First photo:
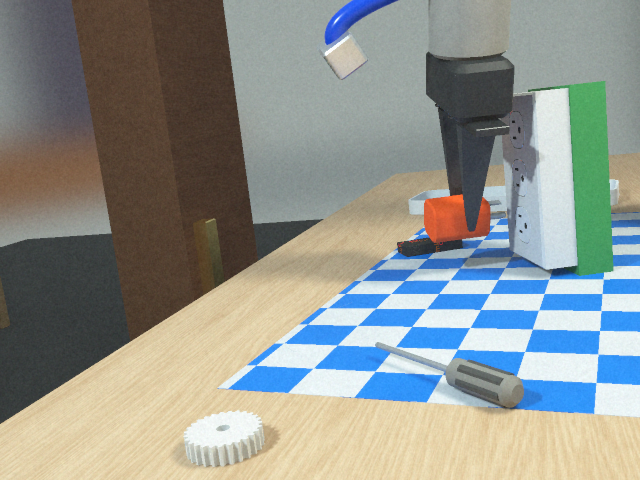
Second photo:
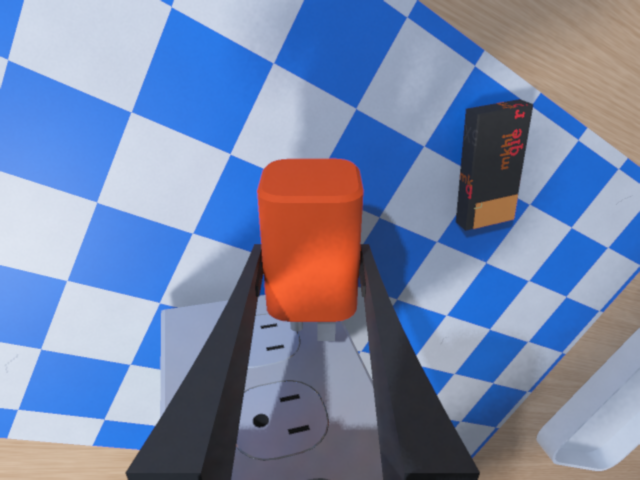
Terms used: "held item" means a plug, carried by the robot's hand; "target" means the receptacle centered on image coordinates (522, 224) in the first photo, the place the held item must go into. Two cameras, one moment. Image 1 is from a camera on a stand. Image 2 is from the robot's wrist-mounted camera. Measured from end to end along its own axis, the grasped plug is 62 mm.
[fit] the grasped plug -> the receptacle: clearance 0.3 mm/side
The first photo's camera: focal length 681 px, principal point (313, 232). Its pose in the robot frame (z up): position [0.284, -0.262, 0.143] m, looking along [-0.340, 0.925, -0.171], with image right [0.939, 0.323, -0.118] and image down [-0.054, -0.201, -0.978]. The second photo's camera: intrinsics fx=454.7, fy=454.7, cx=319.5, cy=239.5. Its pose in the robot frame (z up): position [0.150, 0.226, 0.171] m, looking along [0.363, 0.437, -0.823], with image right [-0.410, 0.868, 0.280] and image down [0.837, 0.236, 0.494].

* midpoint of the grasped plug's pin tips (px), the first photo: (502, 211)
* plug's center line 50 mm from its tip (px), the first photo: (442, 219)
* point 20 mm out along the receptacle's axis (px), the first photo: (498, 227)
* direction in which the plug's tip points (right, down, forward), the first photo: [0.99, -0.13, 0.09]
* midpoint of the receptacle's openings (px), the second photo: (259, 338)
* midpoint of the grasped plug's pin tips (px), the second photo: (312, 328)
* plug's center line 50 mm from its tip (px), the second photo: (311, 209)
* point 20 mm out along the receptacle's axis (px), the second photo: (257, 298)
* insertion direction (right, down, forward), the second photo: [-0.04, 0.86, 0.51]
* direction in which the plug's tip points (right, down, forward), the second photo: [0.00, 0.85, 0.52]
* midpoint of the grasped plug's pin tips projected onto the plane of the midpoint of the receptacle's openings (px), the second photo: (311, 346)
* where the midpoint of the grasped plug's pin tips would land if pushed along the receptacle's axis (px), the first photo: (513, 210)

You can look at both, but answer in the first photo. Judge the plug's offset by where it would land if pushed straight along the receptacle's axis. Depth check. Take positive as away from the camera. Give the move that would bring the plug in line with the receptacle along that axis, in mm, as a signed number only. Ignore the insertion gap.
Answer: -17

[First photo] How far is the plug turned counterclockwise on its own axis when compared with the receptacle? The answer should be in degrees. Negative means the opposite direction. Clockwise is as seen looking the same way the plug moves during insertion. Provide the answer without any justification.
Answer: -16

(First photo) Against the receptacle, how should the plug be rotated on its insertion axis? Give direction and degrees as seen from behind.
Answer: Anticlockwise 16°

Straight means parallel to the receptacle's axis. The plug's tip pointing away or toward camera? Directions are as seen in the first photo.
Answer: away

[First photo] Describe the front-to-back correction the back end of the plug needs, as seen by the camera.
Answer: Leaning away from the camera

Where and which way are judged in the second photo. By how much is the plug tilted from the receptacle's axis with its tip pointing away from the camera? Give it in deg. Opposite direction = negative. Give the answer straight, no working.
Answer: 1

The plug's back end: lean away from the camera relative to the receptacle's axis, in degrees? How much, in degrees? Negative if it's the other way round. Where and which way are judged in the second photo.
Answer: -1
